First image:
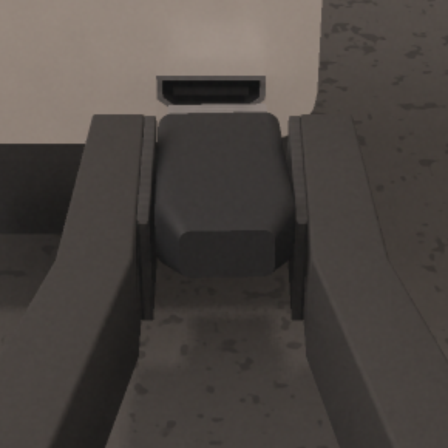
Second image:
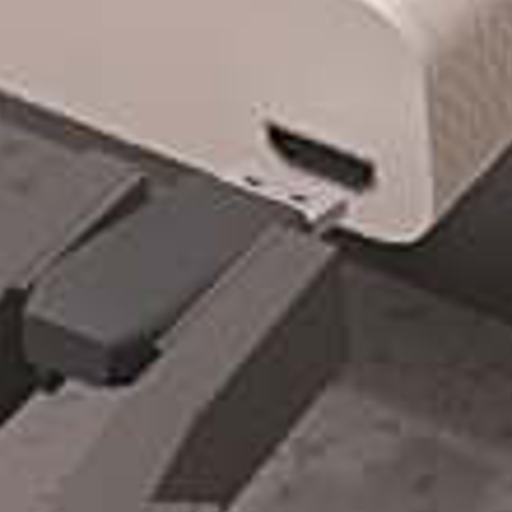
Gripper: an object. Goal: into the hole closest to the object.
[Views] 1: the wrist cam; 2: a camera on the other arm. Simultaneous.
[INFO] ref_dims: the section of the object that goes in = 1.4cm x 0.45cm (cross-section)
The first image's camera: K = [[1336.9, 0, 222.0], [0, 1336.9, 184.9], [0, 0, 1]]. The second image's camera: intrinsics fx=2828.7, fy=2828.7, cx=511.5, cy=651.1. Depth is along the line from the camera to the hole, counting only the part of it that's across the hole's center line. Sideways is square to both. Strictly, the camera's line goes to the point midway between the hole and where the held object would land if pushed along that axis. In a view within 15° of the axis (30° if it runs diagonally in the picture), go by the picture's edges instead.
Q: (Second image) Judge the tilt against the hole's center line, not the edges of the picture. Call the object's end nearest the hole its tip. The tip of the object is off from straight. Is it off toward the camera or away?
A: away
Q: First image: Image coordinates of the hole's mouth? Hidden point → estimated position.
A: [211, 94]
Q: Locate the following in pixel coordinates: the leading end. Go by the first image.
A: [217, 118]
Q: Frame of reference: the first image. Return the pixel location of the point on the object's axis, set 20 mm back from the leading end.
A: [221, 173]
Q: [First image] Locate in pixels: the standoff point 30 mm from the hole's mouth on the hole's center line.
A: [209, 223]
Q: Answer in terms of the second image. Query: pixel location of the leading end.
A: [296, 193]
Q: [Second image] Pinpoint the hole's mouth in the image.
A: [321, 160]
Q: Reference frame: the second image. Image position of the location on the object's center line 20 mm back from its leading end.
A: [194, 262]
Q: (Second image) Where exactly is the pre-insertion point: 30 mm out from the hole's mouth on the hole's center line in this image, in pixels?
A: [166, 313]
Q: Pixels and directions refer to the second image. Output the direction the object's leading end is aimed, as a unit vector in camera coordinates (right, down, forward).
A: [0.50, -0.49, 0.71]
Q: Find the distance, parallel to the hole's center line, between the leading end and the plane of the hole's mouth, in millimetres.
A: 6.3 mm
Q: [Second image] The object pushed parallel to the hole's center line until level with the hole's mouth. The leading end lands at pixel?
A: [327, 162]
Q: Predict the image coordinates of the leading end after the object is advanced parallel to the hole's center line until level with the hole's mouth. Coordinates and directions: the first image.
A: [217, 93]
